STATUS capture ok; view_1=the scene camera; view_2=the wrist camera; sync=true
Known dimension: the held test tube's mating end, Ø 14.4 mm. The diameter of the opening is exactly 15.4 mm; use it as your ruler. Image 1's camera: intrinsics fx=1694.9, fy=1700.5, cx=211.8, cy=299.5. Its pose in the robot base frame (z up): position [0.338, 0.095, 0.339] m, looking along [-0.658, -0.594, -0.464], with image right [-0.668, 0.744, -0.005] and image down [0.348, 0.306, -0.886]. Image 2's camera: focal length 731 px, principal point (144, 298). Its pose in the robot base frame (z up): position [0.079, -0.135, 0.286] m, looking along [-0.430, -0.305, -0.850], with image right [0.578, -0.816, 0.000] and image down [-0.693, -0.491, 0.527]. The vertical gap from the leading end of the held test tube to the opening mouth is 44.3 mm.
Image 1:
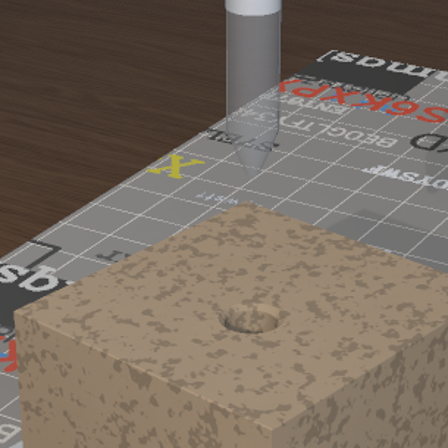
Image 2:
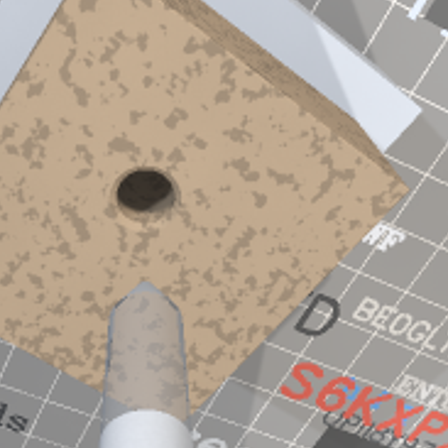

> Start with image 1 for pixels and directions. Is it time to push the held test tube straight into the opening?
Yes. It's lined up and straight, so guide it straight in.
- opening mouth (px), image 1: (251, 317)
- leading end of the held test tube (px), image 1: (252, 173)
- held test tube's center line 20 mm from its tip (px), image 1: (252, 104)
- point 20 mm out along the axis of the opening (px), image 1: (251, 254)
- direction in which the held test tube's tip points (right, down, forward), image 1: [0.01, 0.89, 0.46]
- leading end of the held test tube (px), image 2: (145, 288)
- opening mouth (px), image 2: (145, 199)
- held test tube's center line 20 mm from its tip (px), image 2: (145, 344)
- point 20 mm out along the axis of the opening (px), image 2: (145, 234)
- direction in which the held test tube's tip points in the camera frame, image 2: [0.00, -0.53, 0.85]
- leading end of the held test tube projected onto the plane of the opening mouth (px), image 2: (145, 200)
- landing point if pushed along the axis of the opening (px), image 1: (251, 317)
